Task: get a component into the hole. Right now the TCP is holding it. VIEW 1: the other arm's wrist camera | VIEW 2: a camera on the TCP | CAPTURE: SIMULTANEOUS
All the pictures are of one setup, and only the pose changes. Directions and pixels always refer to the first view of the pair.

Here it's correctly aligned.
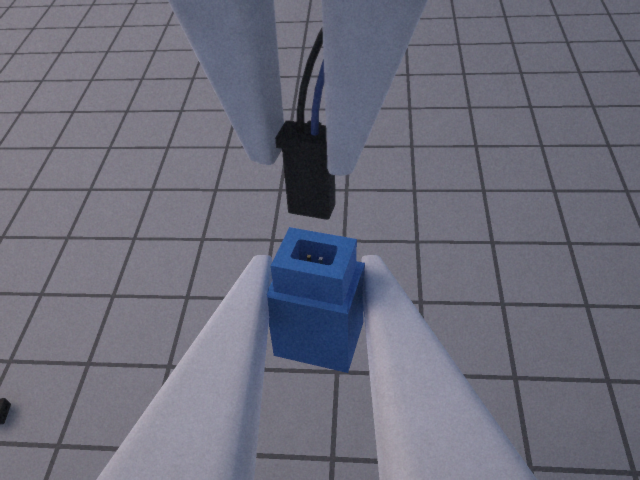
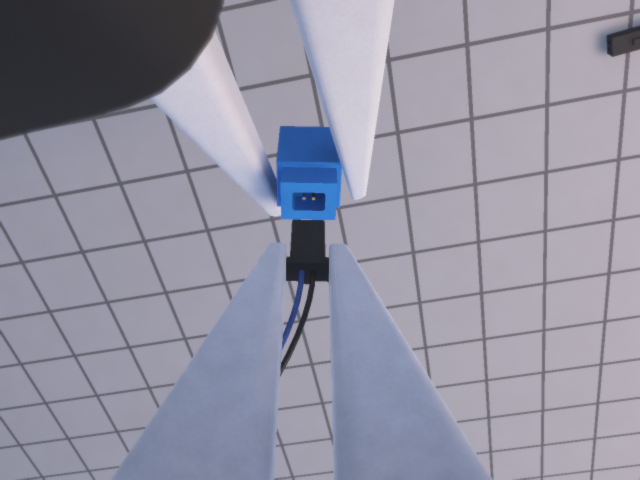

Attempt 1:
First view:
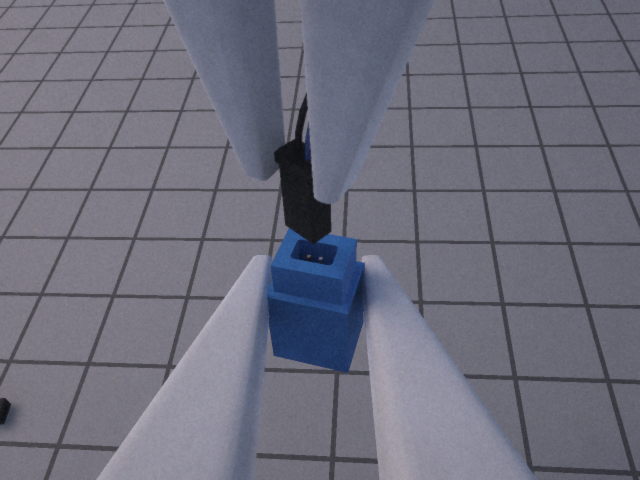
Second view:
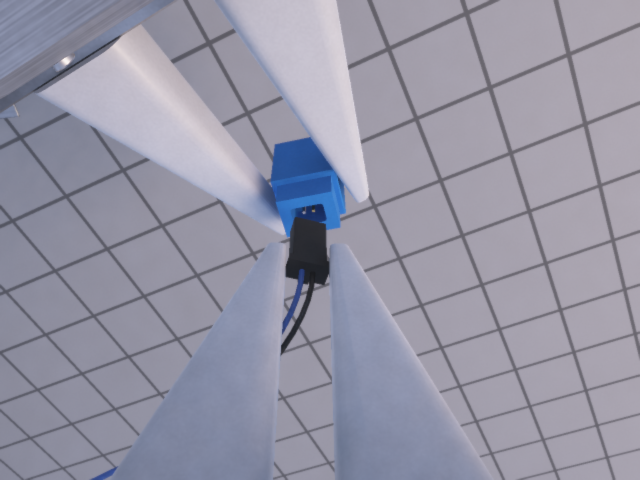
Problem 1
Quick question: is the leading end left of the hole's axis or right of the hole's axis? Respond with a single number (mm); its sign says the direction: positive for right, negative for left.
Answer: -1
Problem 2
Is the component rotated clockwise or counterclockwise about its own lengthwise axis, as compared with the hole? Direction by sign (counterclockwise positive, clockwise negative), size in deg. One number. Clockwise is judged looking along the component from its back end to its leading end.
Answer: -29
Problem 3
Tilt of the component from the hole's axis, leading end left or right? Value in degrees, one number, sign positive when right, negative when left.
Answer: 0
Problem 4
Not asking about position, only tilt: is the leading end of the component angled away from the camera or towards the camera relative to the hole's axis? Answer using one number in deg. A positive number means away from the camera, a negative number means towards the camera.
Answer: 0
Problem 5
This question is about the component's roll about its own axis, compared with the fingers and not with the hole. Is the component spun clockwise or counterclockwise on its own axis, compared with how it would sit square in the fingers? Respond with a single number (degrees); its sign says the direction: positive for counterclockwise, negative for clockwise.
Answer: -15
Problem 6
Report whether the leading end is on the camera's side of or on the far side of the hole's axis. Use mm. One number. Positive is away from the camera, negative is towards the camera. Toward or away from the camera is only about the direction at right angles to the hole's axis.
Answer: -2
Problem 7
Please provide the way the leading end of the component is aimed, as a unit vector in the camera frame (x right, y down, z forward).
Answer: [0.04, 0.73, 0.69]
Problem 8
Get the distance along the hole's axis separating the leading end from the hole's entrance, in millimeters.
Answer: 8

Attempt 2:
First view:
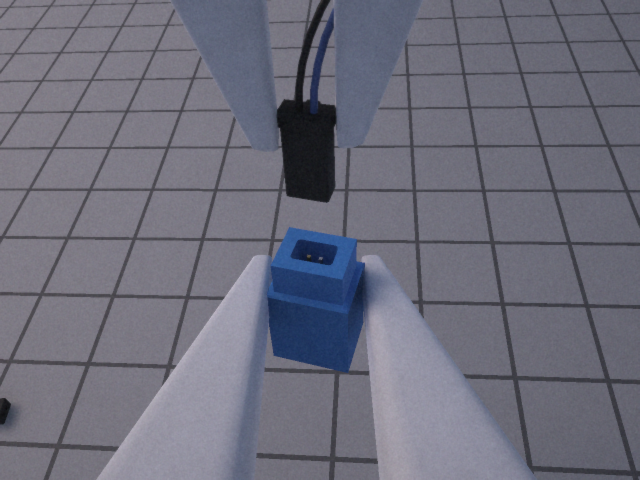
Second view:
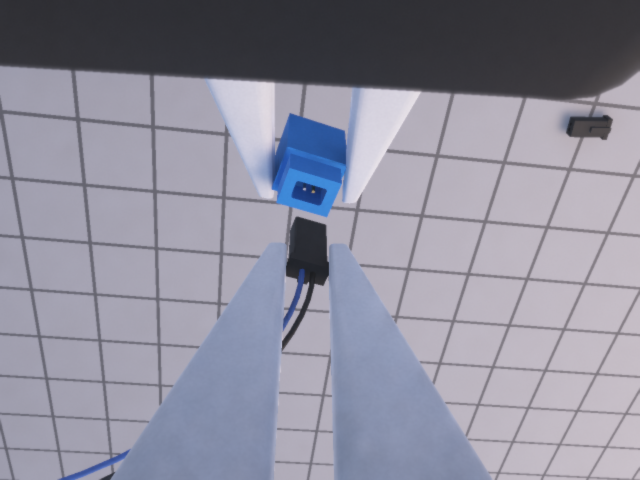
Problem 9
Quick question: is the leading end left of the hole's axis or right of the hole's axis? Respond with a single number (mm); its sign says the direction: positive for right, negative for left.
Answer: 0
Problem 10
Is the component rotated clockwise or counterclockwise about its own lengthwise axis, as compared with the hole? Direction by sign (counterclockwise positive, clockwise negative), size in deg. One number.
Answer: 0
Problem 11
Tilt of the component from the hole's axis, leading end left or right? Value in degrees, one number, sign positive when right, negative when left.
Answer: 0
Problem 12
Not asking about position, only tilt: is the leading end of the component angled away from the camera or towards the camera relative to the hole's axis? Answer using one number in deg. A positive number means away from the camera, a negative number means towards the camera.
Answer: 0
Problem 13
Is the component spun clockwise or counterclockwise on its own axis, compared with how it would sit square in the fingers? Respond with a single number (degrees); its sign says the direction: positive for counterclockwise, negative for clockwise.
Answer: -18
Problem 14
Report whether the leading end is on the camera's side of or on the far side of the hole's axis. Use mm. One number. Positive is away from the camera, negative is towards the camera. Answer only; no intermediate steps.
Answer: 0
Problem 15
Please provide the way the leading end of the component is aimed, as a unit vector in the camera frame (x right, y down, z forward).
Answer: [0.04, 0.73, 0.69]
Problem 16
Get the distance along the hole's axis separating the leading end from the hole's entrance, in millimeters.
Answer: 15

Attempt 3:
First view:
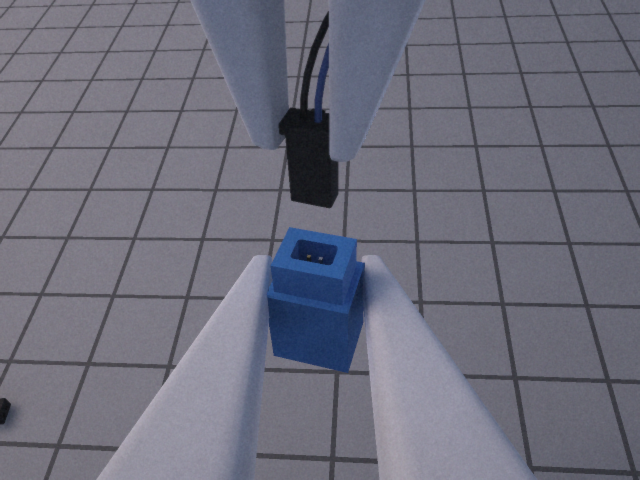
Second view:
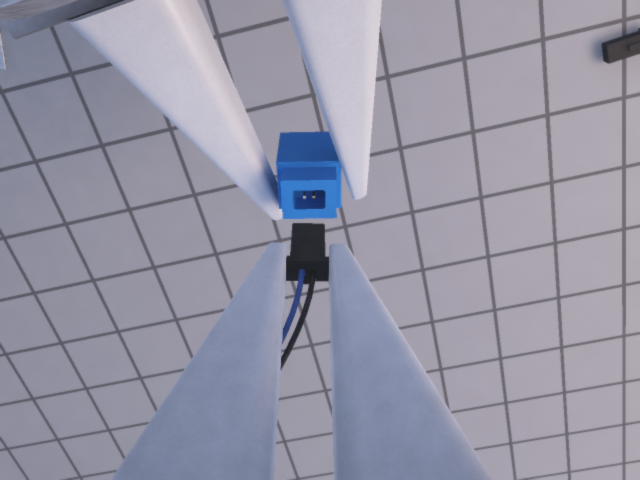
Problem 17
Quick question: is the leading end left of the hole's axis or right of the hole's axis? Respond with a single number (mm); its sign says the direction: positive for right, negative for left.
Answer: 1
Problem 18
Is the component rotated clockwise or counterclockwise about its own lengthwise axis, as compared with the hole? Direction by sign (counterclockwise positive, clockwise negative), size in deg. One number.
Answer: -2
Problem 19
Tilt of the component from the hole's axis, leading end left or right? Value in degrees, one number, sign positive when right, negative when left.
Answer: 0
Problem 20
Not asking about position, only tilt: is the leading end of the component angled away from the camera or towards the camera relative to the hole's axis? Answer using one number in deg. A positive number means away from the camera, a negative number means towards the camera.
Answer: 0
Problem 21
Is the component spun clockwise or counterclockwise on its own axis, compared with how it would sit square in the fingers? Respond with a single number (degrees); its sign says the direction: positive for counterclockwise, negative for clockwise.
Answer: 0
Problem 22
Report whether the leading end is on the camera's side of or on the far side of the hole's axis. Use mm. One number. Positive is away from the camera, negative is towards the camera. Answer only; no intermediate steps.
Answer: 2
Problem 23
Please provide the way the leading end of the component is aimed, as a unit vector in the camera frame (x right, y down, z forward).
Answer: [0.04, 0.73, 0.69]
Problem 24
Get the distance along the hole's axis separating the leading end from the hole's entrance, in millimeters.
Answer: 13

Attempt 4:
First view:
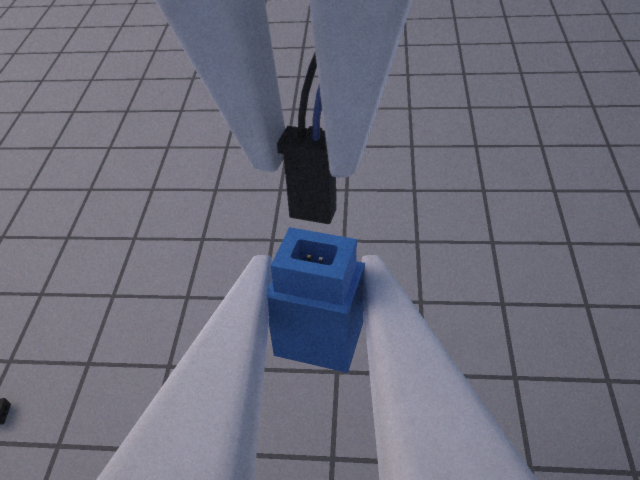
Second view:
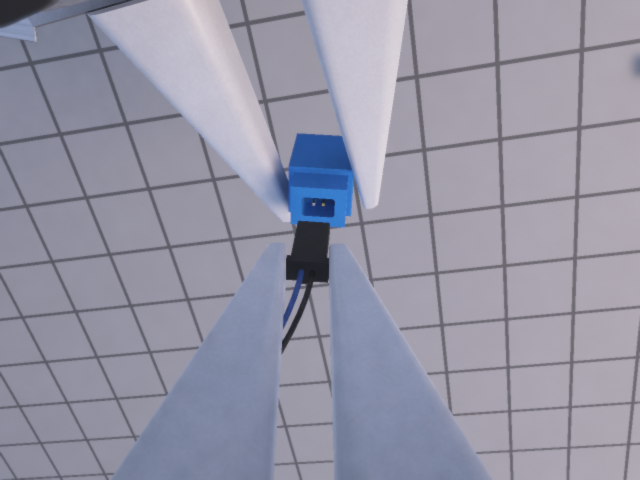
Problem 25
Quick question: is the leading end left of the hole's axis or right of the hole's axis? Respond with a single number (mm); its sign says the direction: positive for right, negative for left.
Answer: 0
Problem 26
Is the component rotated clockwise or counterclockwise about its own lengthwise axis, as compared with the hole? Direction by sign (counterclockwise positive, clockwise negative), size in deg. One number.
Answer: 0
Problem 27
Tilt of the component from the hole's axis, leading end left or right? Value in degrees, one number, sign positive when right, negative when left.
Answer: 0
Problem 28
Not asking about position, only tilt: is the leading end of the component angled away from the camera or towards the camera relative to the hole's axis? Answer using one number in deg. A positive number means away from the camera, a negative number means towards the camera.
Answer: 0
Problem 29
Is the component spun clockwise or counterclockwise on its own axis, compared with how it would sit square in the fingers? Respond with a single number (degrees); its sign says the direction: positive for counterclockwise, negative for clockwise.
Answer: 0
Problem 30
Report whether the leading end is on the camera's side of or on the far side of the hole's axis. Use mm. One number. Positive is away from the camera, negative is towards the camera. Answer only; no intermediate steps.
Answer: 0
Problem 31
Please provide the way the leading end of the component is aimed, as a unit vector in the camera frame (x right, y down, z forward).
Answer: [0.04, 0.73, 0.69]
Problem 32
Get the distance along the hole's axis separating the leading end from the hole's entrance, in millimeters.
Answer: 10
